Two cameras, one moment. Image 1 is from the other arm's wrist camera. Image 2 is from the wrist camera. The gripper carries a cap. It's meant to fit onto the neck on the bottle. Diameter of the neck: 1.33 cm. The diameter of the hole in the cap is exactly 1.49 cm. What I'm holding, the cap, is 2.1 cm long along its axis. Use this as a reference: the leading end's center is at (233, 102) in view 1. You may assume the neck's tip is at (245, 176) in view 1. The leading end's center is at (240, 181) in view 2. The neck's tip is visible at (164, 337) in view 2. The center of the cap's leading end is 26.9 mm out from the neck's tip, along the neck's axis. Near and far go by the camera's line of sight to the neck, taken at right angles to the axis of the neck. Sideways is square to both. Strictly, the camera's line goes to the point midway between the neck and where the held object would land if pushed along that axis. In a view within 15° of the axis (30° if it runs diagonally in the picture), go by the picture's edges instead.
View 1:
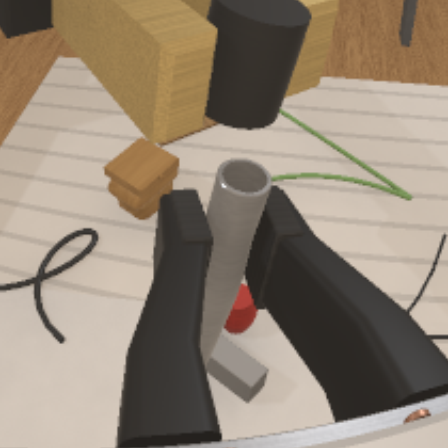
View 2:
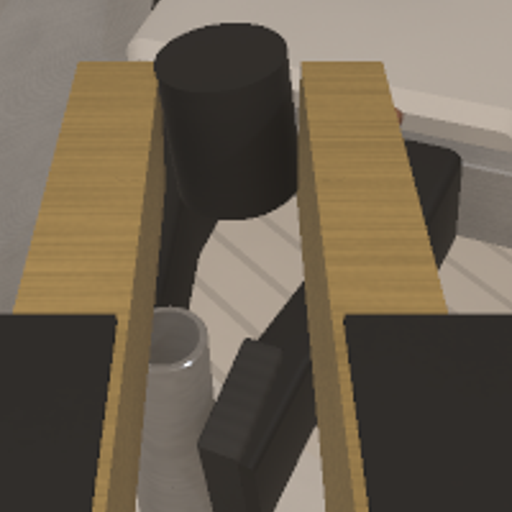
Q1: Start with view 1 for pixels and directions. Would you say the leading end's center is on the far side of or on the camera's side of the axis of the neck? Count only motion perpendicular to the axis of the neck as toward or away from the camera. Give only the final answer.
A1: Camera's side

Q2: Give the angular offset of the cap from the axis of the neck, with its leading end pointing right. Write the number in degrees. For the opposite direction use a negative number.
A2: -4

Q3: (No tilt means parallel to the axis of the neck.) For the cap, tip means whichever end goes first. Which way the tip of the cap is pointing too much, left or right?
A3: It points too much to the left.

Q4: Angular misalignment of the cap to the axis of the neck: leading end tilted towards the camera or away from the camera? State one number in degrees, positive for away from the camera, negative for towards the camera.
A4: -2

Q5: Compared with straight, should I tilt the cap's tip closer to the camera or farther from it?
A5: Farther from the camera.

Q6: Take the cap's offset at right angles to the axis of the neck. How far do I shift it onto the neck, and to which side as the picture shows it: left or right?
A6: 6.3 mm to the right

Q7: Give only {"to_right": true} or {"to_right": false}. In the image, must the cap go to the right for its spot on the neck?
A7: {"to_right": true}
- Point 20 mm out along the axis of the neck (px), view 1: (264, 106)
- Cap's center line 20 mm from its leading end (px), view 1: (261, 5)
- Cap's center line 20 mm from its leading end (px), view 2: (220, 59)
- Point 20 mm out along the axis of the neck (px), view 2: (151, 239)
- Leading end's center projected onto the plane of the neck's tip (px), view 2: (248, 316)
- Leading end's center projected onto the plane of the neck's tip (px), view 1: (208, 203)

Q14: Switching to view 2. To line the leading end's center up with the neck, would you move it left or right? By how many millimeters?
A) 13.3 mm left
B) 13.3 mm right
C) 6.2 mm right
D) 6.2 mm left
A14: A

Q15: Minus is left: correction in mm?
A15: -13.3 mm
